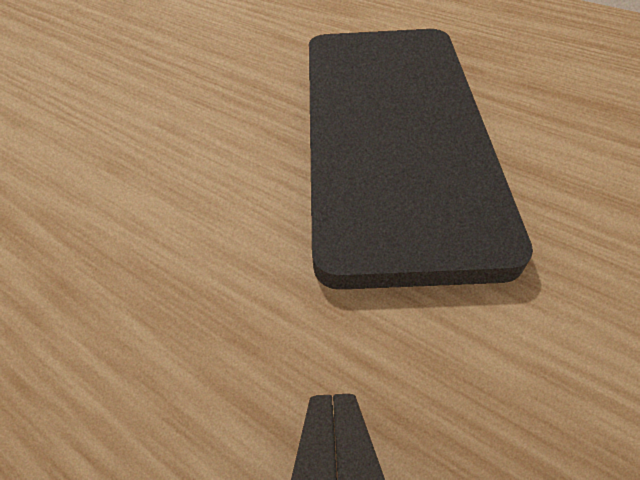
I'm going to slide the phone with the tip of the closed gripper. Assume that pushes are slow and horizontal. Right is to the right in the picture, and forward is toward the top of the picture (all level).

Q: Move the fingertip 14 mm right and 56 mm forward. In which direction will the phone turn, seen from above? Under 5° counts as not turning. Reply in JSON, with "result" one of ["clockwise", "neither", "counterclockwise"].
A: {"result": "neither"}

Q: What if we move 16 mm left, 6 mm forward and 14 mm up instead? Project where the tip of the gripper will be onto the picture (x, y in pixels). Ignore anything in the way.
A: (272, 364)

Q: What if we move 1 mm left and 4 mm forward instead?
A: (329, 387)

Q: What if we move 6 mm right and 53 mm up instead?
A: (359, 317)
